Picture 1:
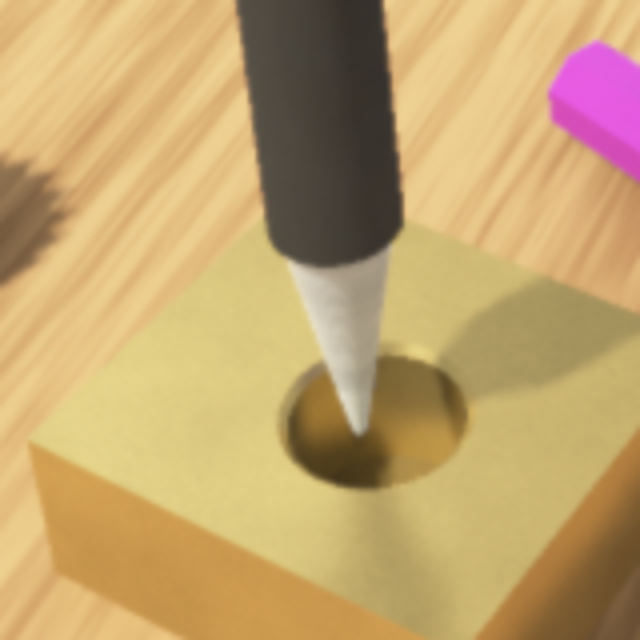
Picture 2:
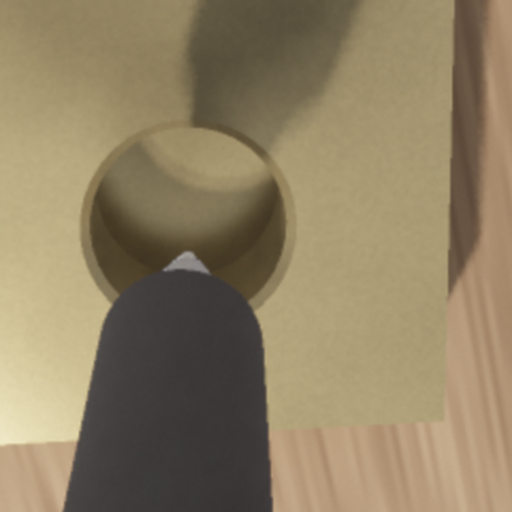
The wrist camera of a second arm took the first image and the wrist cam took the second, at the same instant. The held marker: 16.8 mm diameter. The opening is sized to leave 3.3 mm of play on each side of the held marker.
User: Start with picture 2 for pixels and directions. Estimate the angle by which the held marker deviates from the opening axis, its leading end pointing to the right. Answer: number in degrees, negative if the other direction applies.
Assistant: 1.6
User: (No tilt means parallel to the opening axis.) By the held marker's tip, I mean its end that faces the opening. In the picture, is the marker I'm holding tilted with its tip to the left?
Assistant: No
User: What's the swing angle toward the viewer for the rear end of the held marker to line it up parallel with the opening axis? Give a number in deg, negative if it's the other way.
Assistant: -1.3
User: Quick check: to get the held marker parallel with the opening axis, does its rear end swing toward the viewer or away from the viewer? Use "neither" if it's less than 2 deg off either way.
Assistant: neither
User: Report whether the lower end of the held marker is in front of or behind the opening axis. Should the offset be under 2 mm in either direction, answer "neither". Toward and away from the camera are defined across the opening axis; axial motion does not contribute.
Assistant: Behind
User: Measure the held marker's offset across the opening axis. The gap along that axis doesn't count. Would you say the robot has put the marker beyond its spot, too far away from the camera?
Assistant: Yes
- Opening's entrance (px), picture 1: [376, 413]
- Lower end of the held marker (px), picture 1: [360, 429]
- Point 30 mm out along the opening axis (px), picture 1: [359, 240]
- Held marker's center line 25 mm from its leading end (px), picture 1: [342, 280]
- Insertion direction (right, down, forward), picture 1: [0.01, 0.85, 0.53]
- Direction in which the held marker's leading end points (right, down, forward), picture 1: [0.02, 0.86, 0.50]
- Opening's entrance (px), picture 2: [188, 230]
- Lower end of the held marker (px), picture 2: [188, 258]
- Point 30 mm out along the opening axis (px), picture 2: [190, 310]
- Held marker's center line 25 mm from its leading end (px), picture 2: [183, 322]
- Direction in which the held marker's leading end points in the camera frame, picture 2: [0.04, -0.47, 0.88]
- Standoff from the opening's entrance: 0 mm
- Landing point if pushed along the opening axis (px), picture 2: [188, 258]
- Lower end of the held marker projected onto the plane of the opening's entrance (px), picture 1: [360, 430]
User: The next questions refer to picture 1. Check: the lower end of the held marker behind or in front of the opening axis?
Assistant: In front
